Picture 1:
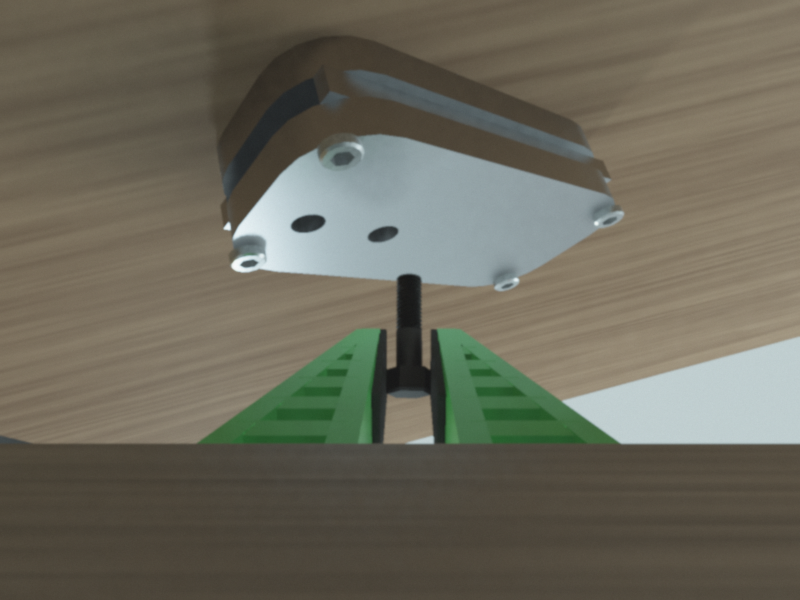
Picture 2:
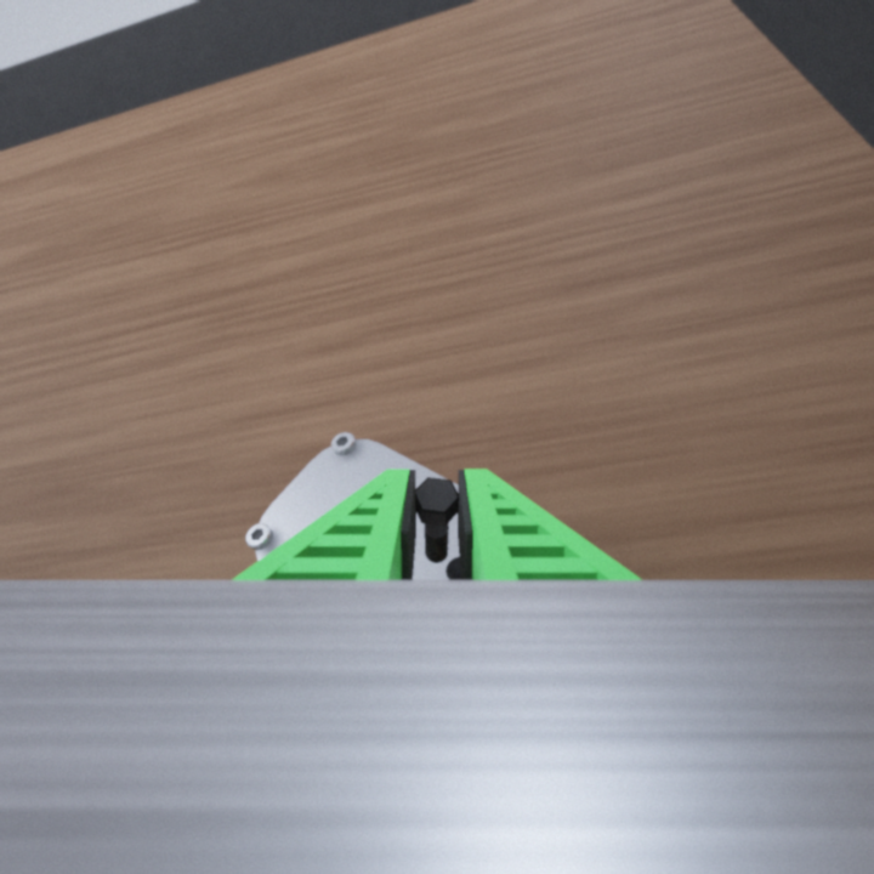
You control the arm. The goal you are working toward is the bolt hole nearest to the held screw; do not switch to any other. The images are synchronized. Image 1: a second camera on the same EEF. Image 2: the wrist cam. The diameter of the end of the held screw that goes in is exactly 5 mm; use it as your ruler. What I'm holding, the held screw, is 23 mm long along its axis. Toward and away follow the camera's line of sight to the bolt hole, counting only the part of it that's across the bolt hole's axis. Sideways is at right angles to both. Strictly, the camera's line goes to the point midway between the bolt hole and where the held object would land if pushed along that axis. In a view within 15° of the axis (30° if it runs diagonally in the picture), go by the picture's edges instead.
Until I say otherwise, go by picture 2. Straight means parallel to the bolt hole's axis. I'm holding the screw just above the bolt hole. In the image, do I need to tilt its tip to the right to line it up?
Yes
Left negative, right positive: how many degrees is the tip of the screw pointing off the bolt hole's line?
-13.8°
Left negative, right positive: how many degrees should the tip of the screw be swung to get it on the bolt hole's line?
13.8°
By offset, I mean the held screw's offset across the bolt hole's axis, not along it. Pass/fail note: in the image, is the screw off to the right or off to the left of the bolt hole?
Off to the left
